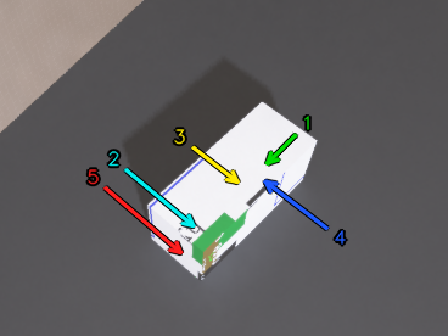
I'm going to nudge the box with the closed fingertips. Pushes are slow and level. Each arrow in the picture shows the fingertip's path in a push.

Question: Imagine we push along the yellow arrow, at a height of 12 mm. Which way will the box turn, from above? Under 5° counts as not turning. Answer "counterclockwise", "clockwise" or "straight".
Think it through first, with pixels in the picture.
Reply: The push goes from (193, 147) to (237, 181).
In the picture, it goes mostly right.
The center of mass is at (231, 191). Projected to the push's height, it's at (230, 199).
The push's line passes above the center of mass.
Pushing right, above the center of mass, turns it clockwise.
Answer: clockwise
